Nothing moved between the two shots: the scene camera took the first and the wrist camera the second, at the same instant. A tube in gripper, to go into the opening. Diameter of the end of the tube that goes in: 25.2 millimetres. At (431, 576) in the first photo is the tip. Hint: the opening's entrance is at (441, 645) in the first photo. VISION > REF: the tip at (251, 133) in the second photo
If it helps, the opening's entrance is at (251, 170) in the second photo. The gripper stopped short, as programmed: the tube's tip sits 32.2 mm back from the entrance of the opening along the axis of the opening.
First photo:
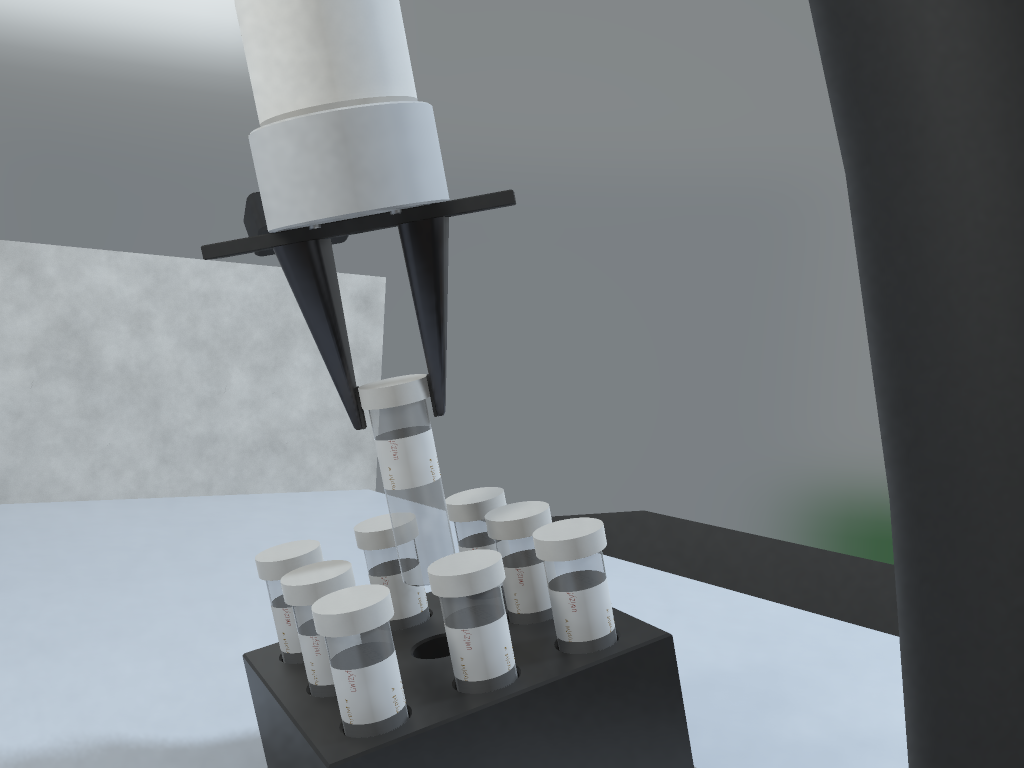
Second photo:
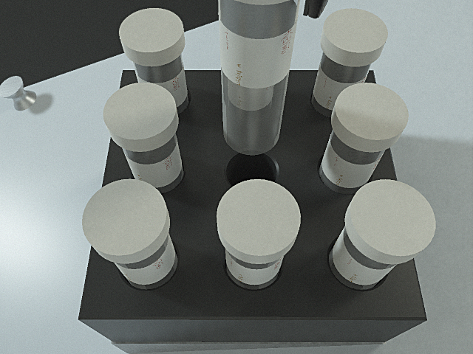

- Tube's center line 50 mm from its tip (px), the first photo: (409, 468)
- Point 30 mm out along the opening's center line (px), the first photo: (429, 581)
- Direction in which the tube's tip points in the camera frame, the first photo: [0.18, 0.97, 0.14]
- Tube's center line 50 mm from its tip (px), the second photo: (256, 49)
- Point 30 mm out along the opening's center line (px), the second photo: (253, 136)
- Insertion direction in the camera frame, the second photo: [0.00, 0.49, 0.87]
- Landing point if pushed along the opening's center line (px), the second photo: (249, 169)
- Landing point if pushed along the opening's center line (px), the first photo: (444, 644)
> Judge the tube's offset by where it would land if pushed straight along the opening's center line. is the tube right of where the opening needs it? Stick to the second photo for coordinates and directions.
no
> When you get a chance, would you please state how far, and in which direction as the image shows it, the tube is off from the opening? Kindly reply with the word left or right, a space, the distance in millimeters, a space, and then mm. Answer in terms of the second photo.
left 1 mm
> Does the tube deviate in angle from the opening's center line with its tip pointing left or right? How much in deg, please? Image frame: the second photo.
0.0°
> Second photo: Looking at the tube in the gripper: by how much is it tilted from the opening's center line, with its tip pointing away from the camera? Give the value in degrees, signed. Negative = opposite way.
0.0
